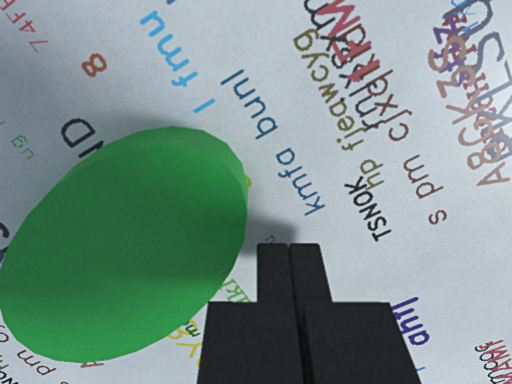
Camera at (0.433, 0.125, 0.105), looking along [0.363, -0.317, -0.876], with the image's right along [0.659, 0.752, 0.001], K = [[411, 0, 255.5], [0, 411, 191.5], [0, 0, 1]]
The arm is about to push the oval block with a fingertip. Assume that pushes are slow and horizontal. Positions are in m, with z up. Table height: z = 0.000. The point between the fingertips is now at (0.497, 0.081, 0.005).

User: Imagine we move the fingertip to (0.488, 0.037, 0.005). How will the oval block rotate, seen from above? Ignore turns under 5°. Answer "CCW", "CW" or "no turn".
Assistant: CW
